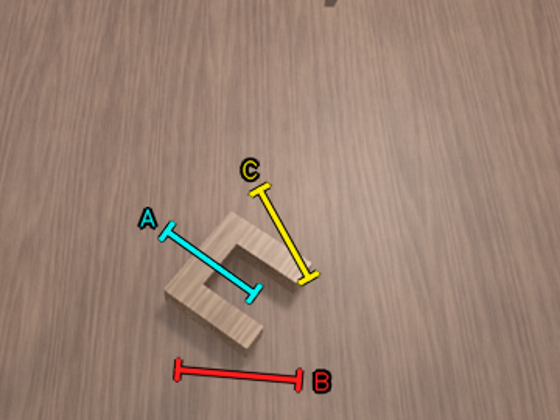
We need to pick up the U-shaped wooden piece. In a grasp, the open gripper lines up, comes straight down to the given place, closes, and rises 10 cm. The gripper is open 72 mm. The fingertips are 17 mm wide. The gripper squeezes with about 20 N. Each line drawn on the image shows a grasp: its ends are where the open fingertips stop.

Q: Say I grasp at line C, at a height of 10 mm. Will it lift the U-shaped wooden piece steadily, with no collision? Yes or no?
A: No
